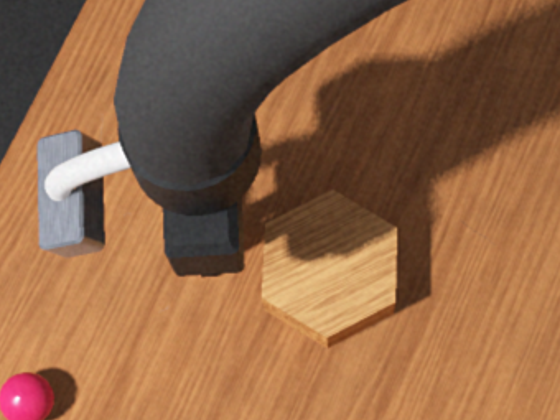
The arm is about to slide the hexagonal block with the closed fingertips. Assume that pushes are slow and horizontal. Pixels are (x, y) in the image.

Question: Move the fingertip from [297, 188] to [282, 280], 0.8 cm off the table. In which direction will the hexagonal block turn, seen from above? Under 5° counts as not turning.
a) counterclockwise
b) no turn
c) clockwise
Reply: a
